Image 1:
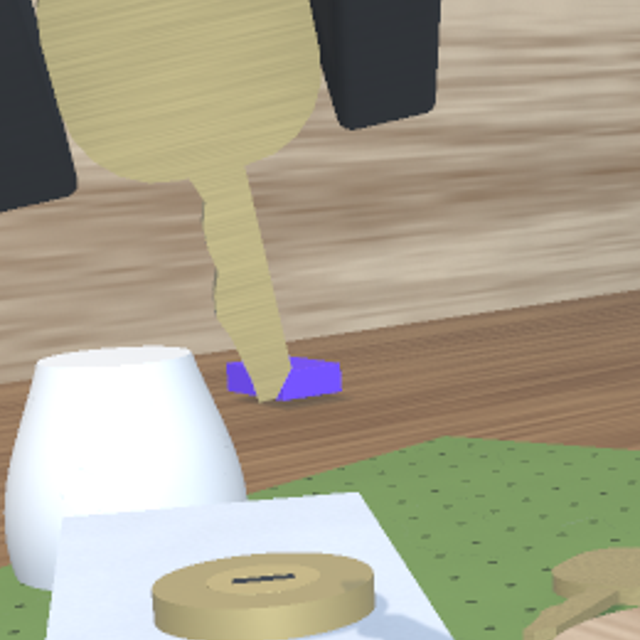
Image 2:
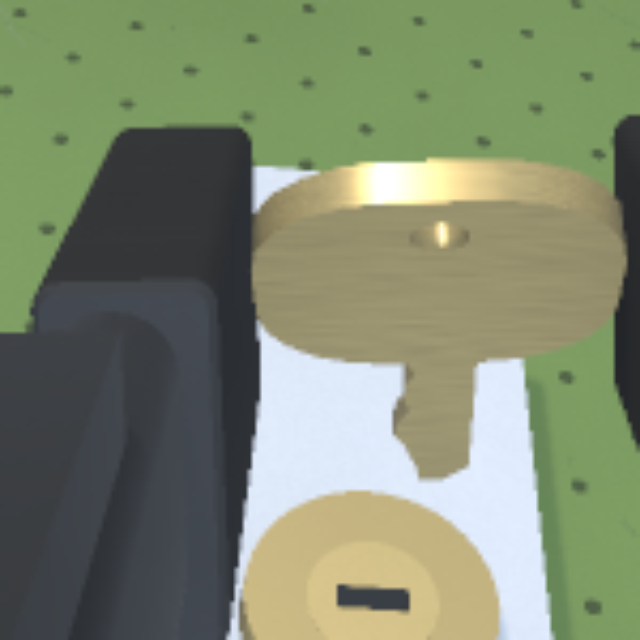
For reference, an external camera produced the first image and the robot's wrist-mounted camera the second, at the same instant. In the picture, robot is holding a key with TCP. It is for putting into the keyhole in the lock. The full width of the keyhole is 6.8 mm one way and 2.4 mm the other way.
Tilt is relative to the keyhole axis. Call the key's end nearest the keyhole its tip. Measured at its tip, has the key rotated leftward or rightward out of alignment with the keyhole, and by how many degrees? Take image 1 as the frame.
Rightward, 9°
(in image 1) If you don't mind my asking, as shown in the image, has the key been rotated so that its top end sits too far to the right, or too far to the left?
Its top end sits 9° too far to the left.
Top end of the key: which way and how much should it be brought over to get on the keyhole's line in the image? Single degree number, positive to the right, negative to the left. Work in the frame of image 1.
9°
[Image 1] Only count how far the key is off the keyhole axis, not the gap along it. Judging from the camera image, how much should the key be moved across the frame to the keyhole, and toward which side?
2 mm toward the left
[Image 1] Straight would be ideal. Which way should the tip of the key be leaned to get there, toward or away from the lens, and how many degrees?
Toward the lens, 18°
